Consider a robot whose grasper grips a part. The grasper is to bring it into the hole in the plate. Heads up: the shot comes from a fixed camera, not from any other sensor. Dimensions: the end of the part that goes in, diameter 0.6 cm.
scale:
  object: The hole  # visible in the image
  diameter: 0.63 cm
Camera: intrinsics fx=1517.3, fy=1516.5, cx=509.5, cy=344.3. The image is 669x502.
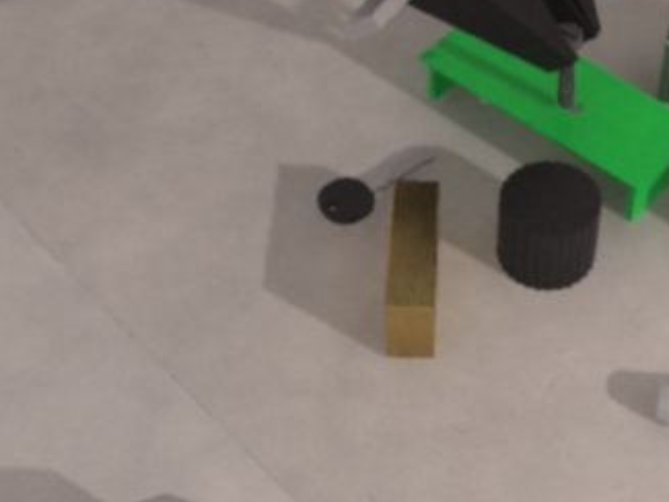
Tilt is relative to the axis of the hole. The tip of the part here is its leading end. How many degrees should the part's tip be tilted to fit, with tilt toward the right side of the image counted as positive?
-3°
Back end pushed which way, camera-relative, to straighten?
Away from the camera.
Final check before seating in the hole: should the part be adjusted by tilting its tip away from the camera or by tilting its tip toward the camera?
It should be adjusted by tilting its tip 5° toward the camera.
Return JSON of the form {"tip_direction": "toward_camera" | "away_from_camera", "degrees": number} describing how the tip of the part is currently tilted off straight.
{"tip_direction": "away_from_camera", "degrees": 5}
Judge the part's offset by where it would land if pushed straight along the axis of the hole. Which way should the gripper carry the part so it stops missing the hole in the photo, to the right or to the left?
It should carry it to the right.
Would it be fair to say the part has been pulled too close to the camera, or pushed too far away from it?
pulled
